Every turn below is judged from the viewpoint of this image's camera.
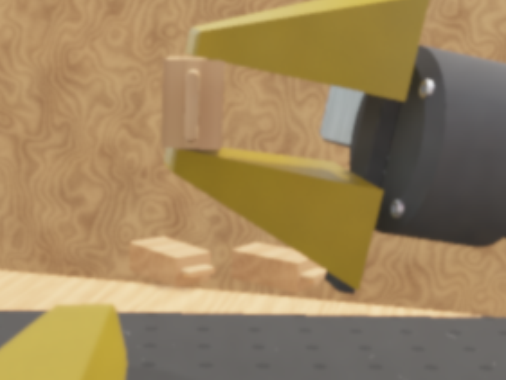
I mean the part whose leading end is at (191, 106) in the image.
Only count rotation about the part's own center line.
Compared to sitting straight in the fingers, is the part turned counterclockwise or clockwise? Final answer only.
Counterclockwise
